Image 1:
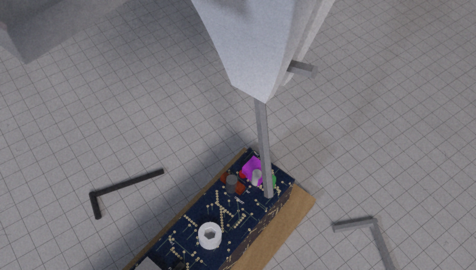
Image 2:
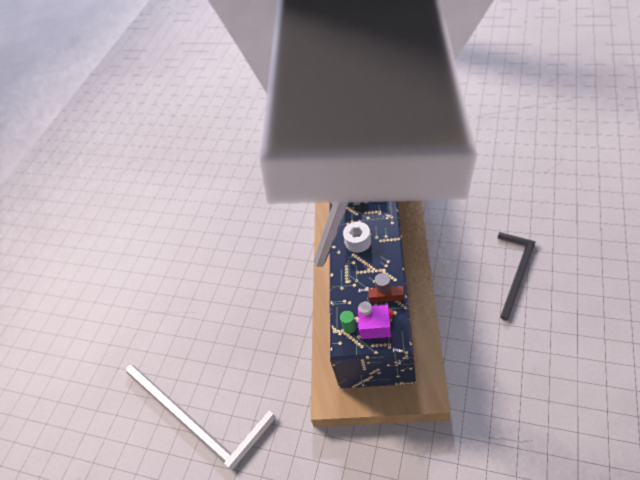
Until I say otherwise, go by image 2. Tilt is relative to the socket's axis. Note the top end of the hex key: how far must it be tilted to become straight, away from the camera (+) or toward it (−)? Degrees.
12.2°

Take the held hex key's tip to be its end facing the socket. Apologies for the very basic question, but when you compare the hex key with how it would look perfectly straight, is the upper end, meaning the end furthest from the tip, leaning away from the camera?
No

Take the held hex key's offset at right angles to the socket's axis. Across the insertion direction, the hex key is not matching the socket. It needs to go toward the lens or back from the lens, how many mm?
Back from the lens, 19.2 mm.

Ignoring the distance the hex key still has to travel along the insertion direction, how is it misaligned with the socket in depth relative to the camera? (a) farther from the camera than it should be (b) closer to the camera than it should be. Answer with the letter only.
b

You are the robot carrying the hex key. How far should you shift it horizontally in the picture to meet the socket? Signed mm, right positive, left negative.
+13.7 mm

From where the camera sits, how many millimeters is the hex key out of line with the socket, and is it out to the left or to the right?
13.7 mm, to the left

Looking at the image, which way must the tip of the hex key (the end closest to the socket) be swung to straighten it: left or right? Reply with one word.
right

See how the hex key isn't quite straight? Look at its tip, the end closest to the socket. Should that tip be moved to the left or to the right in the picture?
Right

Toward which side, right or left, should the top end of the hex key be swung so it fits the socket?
left
